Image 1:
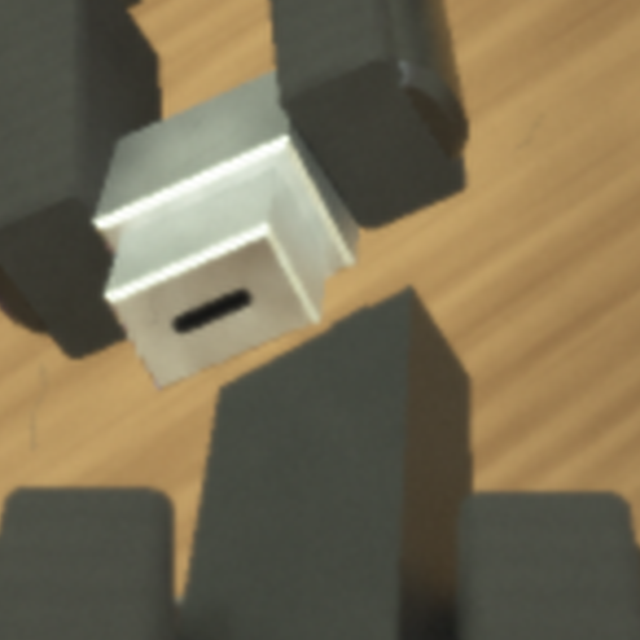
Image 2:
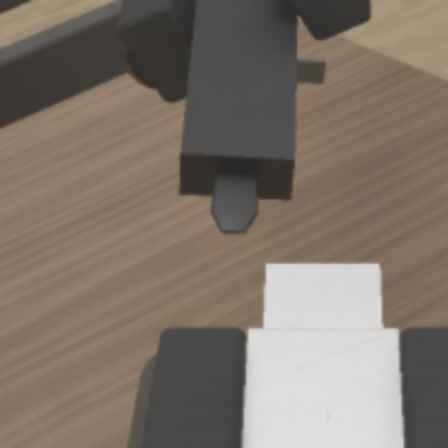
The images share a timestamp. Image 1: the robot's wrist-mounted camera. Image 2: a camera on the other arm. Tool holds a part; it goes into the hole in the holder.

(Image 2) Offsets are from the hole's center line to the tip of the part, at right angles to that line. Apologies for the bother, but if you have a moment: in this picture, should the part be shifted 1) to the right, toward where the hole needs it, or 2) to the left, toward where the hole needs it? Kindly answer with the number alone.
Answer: 1

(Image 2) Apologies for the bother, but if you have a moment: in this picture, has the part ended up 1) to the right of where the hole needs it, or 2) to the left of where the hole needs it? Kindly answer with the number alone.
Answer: 2

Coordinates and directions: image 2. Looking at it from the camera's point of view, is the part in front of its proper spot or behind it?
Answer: behind

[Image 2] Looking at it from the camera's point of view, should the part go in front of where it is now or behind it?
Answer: front

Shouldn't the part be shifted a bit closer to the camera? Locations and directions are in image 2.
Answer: Yes
